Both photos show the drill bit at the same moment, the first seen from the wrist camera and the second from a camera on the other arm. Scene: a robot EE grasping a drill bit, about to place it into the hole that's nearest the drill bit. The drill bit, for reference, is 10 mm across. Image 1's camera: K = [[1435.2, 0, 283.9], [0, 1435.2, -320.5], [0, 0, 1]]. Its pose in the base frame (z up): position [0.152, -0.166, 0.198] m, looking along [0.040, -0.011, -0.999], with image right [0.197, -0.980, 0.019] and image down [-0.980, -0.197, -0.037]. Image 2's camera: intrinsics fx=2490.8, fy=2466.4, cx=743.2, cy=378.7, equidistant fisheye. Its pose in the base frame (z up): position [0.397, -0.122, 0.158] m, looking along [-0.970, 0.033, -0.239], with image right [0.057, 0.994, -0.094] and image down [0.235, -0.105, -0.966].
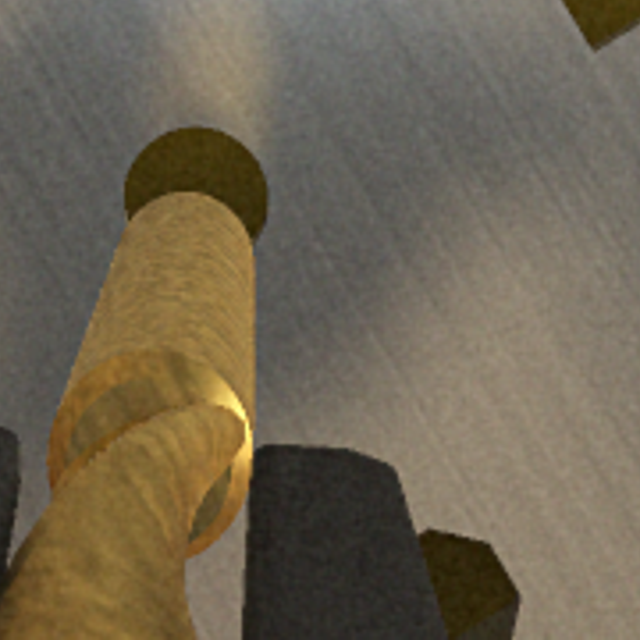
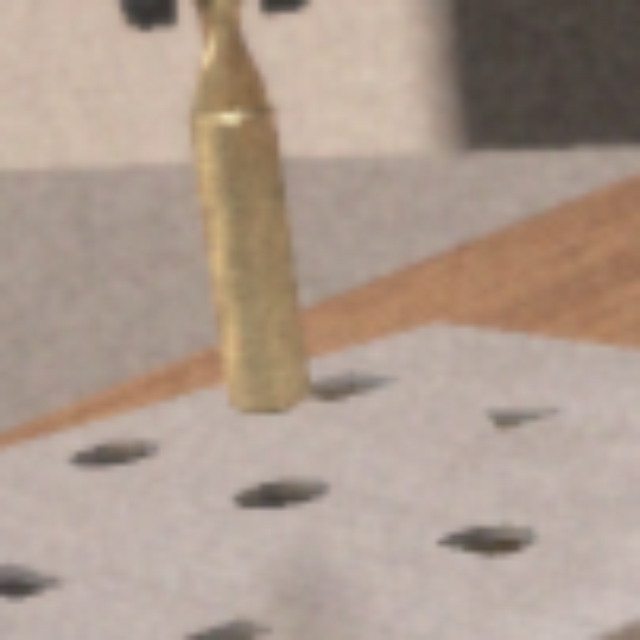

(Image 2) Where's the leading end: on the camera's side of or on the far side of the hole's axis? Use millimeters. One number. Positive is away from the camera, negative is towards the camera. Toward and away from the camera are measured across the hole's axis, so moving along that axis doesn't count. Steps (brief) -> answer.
Image 2: leading end at (270, 403), hole at (281, 493)
Image 1: leading end at (185, 259), hole at (195, 200)
Let g be the gap along the axis, d the offset away from image 2's camera, and s the offset to the right in image 2
s ≈ 0.2 mm
In image 2 it looks 10.8 mm out along the axis: 0.97 g + 0.26 d = 10.8
In image 1 it looks 4.1 mm out along the axis: 0.31 g + 0.95 d + 0.09 s = 4.1
Solving: g = 10.9 mm, d = 0.7 mm
So: +0.7

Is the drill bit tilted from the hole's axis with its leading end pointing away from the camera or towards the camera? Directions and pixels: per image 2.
Away

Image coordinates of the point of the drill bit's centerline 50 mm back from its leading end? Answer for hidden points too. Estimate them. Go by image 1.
(122, 610)

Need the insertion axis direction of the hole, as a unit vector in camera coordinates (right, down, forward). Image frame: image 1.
[-0.02, 0.04, 1.00]

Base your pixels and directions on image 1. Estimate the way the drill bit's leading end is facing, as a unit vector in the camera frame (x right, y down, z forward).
[-0.02, 0.13, 0.99]

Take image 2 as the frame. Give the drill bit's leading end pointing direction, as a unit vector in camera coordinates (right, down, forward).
[0.07, 0.94, 0.33]

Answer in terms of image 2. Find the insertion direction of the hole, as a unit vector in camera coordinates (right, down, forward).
[0.09, 0.97, 0.24]

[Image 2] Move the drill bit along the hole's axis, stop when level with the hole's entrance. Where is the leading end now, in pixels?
(283, 491)

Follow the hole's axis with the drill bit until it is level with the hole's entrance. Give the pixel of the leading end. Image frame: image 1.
(192, 210)
